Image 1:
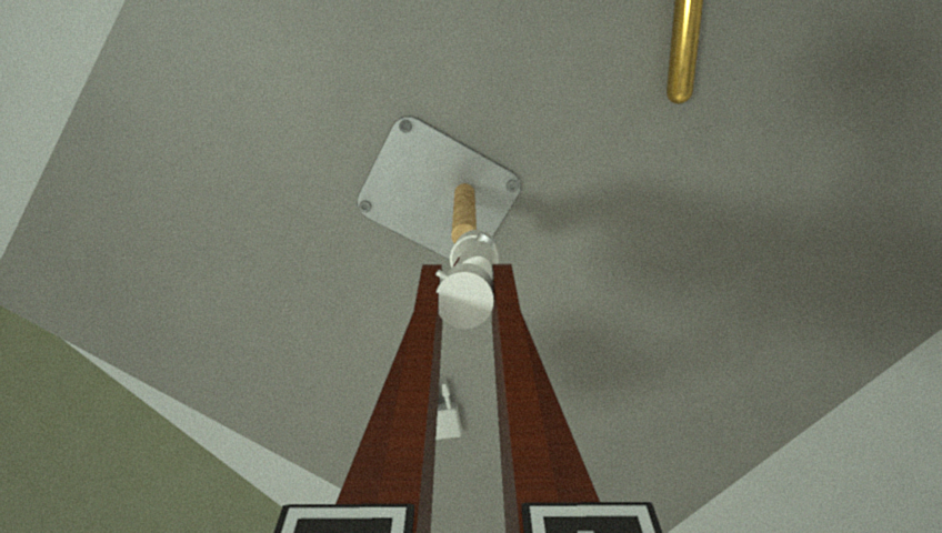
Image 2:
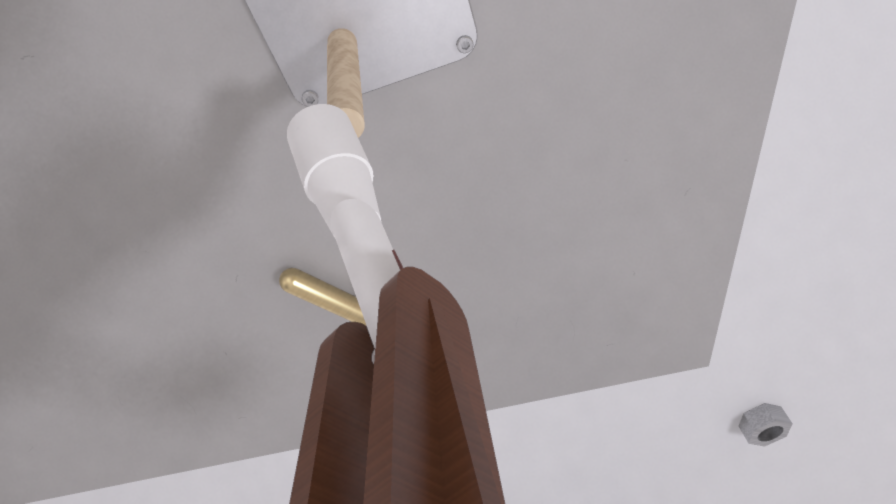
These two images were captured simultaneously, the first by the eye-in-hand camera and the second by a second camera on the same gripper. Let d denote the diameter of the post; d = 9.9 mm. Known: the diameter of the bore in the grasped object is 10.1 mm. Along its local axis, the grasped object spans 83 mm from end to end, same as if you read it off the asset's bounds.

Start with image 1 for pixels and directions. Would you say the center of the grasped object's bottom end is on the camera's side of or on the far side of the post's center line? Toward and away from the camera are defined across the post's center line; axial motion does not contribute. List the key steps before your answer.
Image 1: leading end at (476, 251), post at (464, 236)
Image 2: leading end at (319, 131), post at (345, 126)
Let g be the gap along the axis, d the offset away from image 1's camera, and s the offset to the right in image 1
s ≈ 4.4 mm
In image 1 it looks 5.6 mm out along the axis: 0.36 g + 0.93 d - 0.03 s = 5.6
In image 2 it looks 1.1 mm out along the axis: 0.47 g - 0.56 d + 0.68 s = 1.1
Solving: g = 2.3 mm, d = 5.3 mm
So: far side
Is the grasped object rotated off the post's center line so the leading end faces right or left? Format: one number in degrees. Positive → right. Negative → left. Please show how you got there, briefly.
Leading end at (476, 251)
50 mm back along its center line: (470, 274)
If it were straight, that would be at (478, 316)
The difference has a component of 7.7 px left
At about 3.41 px/mm, that's 7.7 / 3.41 = 2.3 mm
Its tail end leans asin(2.3 / 50) = 3° that way, so its leading end points right
So: +3
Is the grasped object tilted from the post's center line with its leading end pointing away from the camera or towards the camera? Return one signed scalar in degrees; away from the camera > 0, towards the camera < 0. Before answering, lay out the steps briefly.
If it were straight, the grasped object would be seen about 23° from end-on
It's seen about 8° from end-on
Its tail end leans 23 - 8 = 15° towards the camera, so its leading end points away from the camera
So: +15
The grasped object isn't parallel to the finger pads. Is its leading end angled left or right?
right
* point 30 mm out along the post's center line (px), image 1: (464, 269)
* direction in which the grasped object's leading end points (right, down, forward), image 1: [0.04, -0.16, 0.99]
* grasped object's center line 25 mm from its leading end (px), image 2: (344, 193)
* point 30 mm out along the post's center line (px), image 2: (348, 190)
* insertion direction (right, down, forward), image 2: [-0.15, -0.64, 0.76]
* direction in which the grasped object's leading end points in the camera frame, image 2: [-0.36, -0.70, 0.61]
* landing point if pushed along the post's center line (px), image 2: (319, 127)
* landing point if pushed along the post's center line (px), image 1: (475, 249)
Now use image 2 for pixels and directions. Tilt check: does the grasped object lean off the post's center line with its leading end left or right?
left
